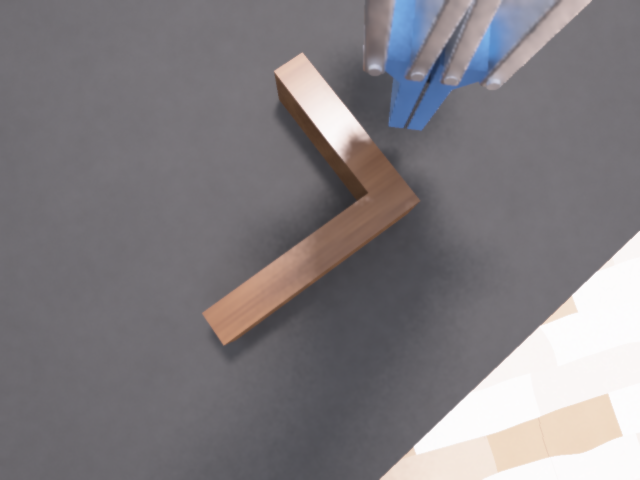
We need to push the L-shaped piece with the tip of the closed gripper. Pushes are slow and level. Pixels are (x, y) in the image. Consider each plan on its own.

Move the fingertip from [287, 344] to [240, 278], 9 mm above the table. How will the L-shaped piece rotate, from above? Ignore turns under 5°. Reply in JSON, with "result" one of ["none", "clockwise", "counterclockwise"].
{"result": "clockwise"}

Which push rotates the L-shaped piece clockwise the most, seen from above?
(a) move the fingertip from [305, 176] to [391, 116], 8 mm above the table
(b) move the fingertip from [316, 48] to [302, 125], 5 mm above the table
(a)

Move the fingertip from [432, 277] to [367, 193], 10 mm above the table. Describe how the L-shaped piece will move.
It slides, and turns counterclockwise by about 25° (seen from above).

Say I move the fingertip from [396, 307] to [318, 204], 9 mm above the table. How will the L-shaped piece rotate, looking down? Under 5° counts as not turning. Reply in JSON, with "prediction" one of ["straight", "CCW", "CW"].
{"prediction": "straight"}

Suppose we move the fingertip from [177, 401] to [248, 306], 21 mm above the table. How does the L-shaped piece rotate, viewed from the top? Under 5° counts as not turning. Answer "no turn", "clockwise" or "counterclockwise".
no turn

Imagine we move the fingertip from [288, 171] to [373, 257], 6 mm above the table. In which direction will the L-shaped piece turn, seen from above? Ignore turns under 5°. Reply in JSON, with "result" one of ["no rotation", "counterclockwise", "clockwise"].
{"result": "no rotation"}
